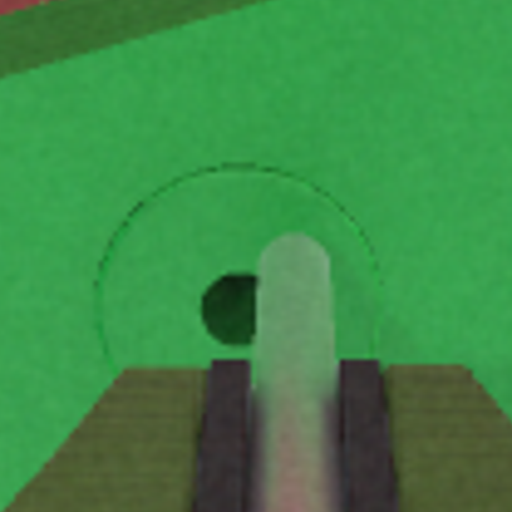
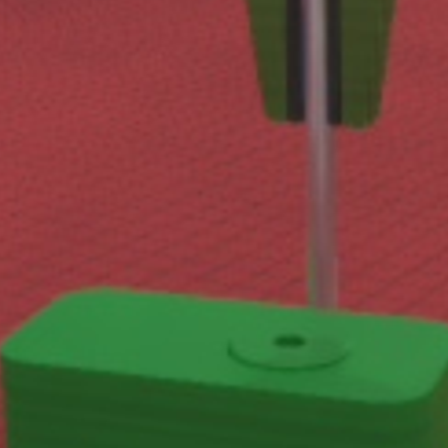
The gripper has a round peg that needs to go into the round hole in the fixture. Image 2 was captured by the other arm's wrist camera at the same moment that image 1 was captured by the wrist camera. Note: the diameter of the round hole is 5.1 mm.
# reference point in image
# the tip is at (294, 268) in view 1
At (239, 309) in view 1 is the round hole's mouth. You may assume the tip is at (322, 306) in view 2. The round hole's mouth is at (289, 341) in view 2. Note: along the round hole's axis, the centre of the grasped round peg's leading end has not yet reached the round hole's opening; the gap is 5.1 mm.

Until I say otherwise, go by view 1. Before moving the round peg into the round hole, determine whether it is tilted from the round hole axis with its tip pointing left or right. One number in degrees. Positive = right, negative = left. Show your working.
Tip at (294, 268)
30 mm back along its center line: (295, 411)
If it were straight, that would be at (326, 437)
The difference has a component of 26.9 px left
At about 19.47 px/mm, that's 26.9 / 19.47 = 1.4 mm
Its rear end leans asin(1.4 / 30) = 3° that way, so its tip points right
Final answer: 3

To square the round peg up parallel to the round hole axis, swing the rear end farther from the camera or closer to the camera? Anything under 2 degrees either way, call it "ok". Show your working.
Tip at (294, 268)
30 mm back along its center line: (295, 411)
If it were straight, that would be at (326, 437)
The difference has a component of 29.8 px closer to the camera
At about 18.38 px/mm, that's 29.8 / 18.38 = 1.6 mm
Its rear end leans asin(1.6 / 30) = 3° that way, so its tip points farther from the camera
Final answer: farther

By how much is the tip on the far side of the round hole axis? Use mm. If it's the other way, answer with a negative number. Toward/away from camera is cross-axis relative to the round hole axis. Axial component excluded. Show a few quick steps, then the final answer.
View 1: tip at (294, 268), round hole at (239, 309)
View 2: tip at (322, 306), round hole at (289, 341)
Let g be the gap along the axis, d the offset away from view 1's camera, and s the offset to the right in view 1
s ≈ 3.8 mm
In view 1 it looks -2.2 mm out along the axis: 0.31 g + 0.95 d - 0.04 s = -2.2
In view 2 it looks 5.4 mm out along the axis: 0.93 g - 0.32 d - 0.15 s = 5.4
Solving: g = 5.1 mm, d = -3.8 mm
Final answer: -3.8

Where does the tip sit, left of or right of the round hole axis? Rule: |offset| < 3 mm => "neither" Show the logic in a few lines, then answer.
Tip at (294, 268), round hole at (239, 309)
Gap along the axis ≈ 5.1 mm
Pushed straight in, it lands at (289, 245)
Its miss has a component of 59.2 px right
Scale that way ≈ 15.4 px/mm
Offset = 59.2 / 15.4 = 3.8 mm
Final answer: right
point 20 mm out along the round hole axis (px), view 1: (251, 415)
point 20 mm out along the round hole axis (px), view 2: (289, 215)
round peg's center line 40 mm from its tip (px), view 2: (318, 41)
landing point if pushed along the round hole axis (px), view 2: (322, 337)
